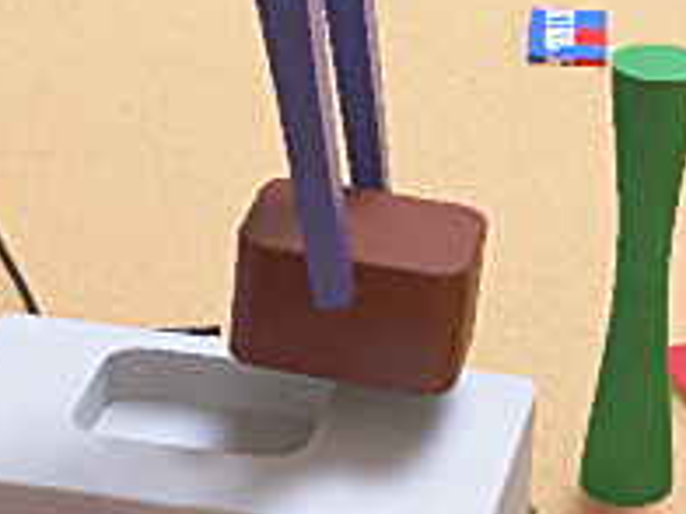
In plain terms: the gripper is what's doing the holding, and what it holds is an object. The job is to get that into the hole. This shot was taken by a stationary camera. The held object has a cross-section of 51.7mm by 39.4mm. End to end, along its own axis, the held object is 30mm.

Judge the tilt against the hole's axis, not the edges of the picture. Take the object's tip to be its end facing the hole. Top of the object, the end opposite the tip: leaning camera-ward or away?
Away

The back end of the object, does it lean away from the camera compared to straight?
Yes

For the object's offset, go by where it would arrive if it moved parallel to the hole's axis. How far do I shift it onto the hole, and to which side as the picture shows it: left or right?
33 mm to the left

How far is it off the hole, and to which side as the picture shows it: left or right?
33 mm to the right

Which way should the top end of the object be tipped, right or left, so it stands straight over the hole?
It should be tipped left.

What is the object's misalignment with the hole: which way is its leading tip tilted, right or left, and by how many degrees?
Left, 4 degrees

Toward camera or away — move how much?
7 mm toward the camera.
